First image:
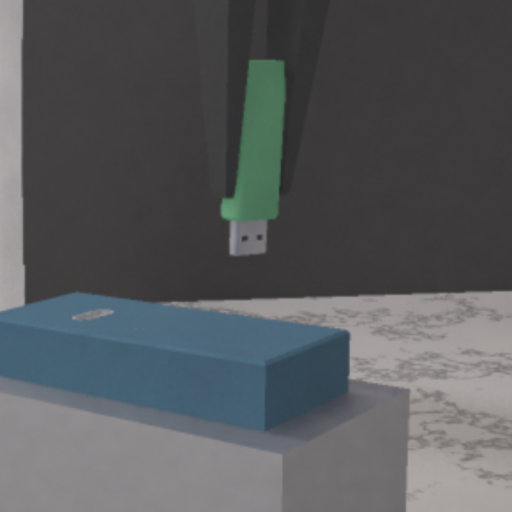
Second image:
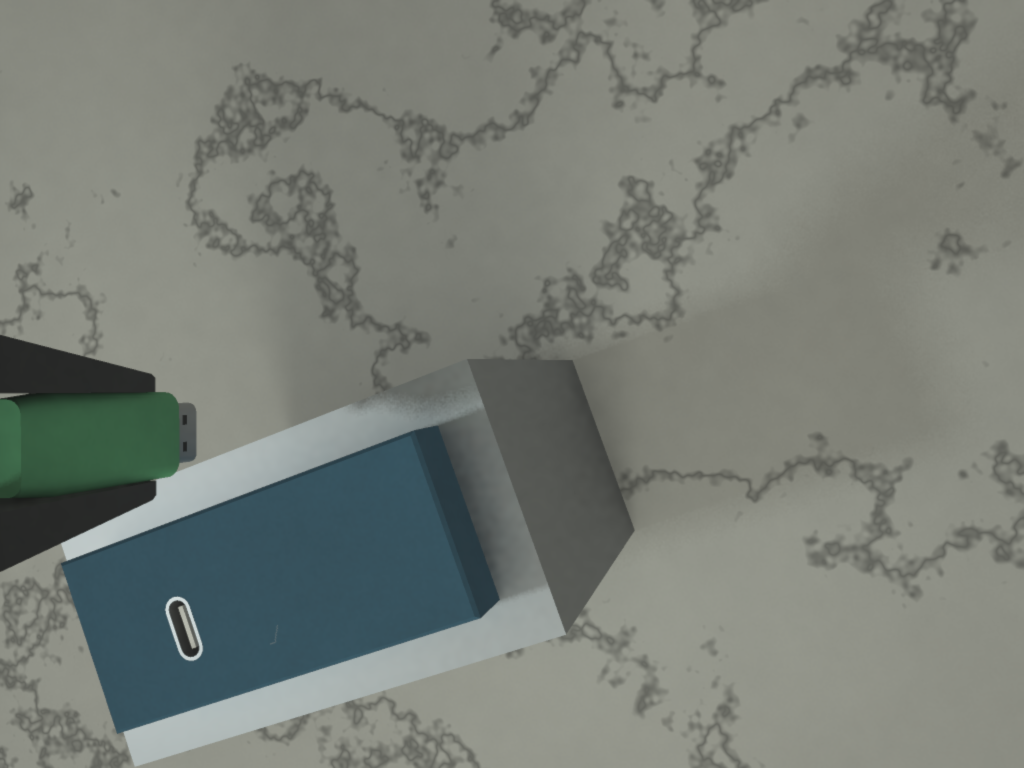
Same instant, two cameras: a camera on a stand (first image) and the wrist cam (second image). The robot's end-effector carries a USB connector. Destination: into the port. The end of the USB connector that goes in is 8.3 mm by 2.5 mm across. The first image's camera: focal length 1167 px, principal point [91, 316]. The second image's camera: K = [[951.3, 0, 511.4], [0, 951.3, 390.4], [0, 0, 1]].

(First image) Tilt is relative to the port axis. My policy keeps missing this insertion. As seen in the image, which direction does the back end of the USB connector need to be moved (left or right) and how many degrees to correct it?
Left, 2.8 degrees
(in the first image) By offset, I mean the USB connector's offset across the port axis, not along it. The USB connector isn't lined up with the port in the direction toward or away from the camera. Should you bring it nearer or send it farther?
Nearer
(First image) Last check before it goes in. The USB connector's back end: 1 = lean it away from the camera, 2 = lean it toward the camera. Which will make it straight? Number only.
1
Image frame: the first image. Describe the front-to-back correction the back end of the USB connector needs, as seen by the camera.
Leaning away from the camera
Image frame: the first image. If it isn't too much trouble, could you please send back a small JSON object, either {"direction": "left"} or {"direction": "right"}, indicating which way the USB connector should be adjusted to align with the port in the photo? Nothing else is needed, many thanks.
{"direction": "left"}
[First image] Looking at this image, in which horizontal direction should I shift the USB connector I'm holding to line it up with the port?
To the left.
